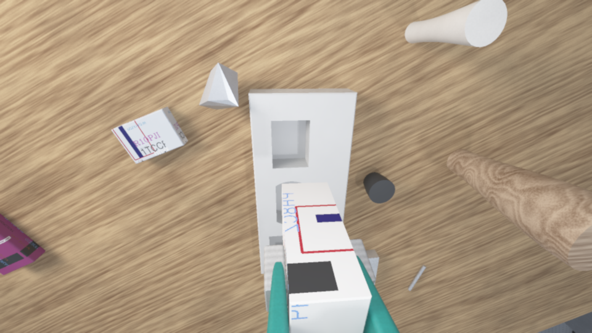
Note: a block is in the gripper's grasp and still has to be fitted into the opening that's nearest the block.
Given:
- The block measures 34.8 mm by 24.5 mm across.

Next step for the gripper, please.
Swing the block's back end 2 degrees to the right, pivoting on its leading end. Shift the block 10 mm toward the viewer. Then guide it straight in.
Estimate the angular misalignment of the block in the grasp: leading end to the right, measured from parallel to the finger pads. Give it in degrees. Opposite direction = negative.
2
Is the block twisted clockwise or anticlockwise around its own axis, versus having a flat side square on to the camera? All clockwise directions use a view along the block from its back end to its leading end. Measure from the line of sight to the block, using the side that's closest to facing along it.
clockwise
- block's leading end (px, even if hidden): (303, 209)
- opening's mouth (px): (290, 145)
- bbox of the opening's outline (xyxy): [270, 120, 310, 168]
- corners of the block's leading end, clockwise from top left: (282, 184), (326, 182), (322, 231), (283, 233)
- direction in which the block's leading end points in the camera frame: [-0.09, -0.45, 0.89]
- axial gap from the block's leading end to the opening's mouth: 79 mm
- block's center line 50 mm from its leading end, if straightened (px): (322, 283)
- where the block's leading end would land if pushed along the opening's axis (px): (290, 156)
